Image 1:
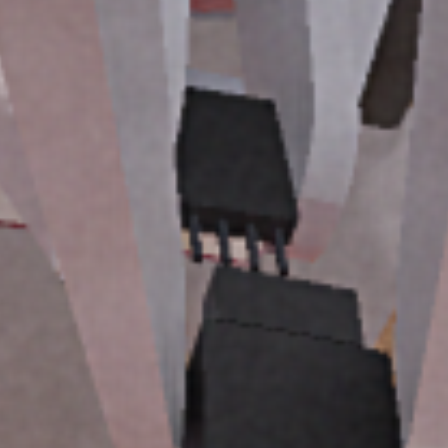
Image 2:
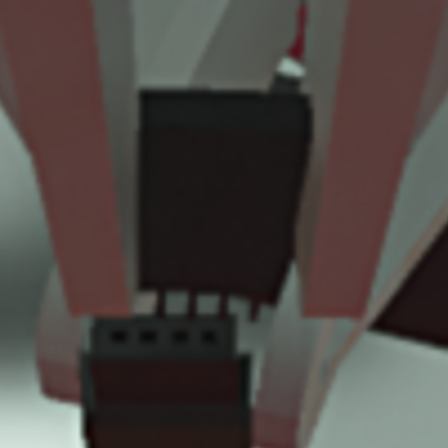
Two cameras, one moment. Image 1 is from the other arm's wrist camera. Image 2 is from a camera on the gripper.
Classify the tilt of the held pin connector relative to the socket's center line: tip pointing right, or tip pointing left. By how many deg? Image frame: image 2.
3° left

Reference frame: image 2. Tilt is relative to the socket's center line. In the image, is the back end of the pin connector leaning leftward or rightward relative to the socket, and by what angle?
Rightward, 3°

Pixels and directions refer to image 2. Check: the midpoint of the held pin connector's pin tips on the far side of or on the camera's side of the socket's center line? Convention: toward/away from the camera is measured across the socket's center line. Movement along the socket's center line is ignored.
Far side

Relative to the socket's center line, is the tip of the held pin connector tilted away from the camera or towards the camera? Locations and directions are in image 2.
Away

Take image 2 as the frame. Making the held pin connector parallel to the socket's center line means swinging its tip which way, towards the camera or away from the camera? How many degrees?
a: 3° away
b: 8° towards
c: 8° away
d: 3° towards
d
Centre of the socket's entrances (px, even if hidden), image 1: (279, 294)
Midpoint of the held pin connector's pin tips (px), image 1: (241, 266)
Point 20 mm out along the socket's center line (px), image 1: (269, 162)
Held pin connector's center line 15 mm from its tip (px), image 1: (226, 172)
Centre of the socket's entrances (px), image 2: (163, 335)
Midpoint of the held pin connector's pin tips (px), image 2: (206, 316)
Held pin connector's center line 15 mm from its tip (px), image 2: (215, 217)
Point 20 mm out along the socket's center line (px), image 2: (154, 190)
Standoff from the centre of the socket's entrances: 2 mm
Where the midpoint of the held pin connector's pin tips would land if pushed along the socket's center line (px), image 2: (206, 326)
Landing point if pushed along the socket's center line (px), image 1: (241, 278)
